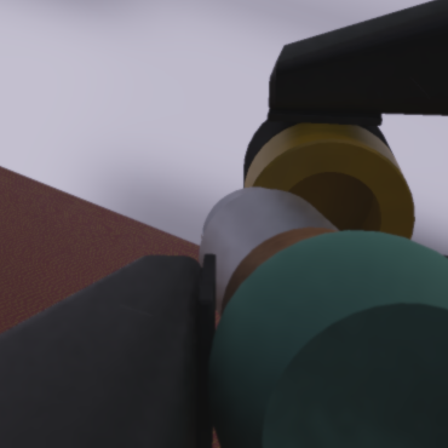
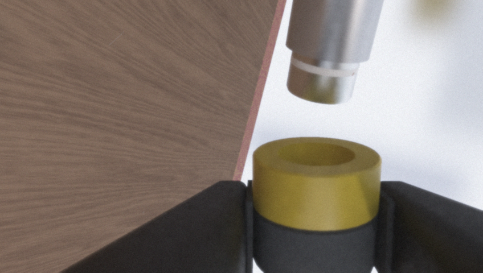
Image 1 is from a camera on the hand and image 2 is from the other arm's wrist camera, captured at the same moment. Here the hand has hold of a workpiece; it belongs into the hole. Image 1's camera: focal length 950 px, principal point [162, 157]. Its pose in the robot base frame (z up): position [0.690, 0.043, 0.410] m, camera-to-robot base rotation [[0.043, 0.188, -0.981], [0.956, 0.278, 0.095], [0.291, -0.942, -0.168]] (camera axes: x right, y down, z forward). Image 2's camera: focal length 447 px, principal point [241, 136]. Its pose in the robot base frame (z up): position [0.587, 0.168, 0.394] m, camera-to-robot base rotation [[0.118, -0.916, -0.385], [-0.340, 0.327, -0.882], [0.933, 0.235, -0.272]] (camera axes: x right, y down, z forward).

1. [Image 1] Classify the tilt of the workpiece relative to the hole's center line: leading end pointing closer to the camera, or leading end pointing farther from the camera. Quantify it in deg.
farther, 6°

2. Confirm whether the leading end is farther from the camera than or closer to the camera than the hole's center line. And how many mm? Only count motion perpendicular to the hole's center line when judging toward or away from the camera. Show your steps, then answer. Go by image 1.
Image 1: leading end at [251, 236], hole at [329, 220]
Image 2: leading end at [318, 92], hole at [315, 153]
Let g be the gap along the axis, d the offset away from image 1's camera, and s the offset to the right in image 1
s ≈ -11.5 mm
In image 1 it looks -0.2 mm out along the axis: 0.39 g + 0.92 d + 0.09 s = -0.2
In image 2 it looks 13.5 mm out along the axis: 0.95 g - 0.09 d - 0.29 s = 13.5
Solving: g = 10.4 mm, d = -3.5 mm
Answer: closer, 3.5 mm

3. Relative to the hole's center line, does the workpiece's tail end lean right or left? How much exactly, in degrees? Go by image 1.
right, 11°
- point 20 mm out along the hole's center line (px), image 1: [343, 278]
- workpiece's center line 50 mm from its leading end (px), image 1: [359, 382]
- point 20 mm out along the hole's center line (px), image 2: [319, 53]
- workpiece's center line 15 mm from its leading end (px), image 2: [332, 24]
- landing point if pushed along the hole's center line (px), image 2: [316, 137]
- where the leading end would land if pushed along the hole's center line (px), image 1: [250, 209]
